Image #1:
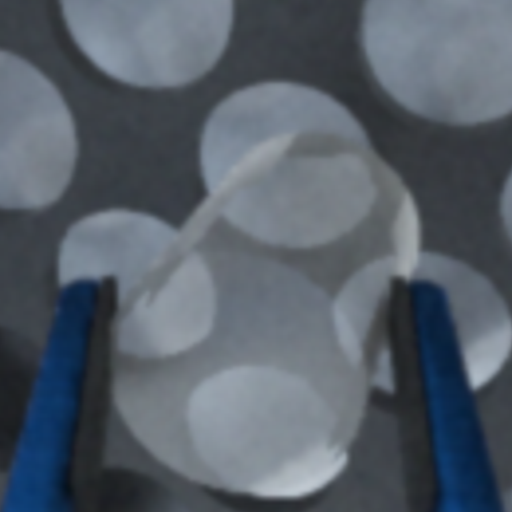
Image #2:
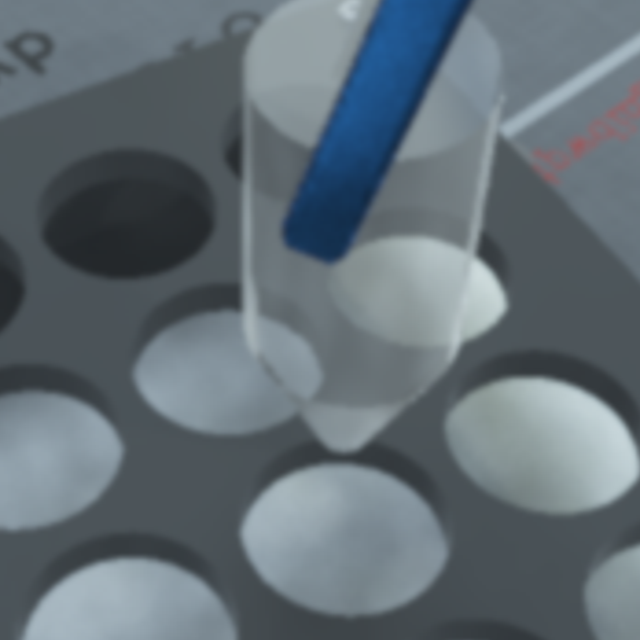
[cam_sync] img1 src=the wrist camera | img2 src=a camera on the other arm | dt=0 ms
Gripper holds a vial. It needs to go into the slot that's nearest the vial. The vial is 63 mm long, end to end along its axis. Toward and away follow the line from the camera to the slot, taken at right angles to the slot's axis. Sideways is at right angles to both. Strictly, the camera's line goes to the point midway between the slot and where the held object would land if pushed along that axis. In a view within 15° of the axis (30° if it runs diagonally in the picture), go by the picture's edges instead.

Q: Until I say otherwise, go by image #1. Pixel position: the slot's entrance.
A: [282, 175]
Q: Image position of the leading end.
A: [346, 176]
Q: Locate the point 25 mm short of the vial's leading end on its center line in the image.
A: [311, 238]
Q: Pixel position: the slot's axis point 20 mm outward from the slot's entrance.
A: [253, 223]
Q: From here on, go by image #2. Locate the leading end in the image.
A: [343, 431]
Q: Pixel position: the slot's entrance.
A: [346, 522]
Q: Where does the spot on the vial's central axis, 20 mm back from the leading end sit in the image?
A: [351, 336]
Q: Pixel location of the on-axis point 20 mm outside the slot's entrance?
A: [356, 431]
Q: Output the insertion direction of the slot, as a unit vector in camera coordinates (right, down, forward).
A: [0.00, 0.62, 0.78]
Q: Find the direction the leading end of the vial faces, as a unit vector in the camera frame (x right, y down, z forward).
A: [0.02, 0.60, 0.80]
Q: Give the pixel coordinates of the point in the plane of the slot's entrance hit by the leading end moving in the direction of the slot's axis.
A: [340, 457]
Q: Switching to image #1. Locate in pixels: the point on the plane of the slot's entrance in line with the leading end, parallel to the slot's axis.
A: [352, 163]
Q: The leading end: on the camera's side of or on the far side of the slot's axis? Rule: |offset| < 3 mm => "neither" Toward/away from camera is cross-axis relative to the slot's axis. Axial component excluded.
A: Camera's side
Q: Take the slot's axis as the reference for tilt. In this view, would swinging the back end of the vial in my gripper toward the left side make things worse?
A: Yes
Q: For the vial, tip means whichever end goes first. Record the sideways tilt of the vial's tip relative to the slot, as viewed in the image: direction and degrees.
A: Right, 2°
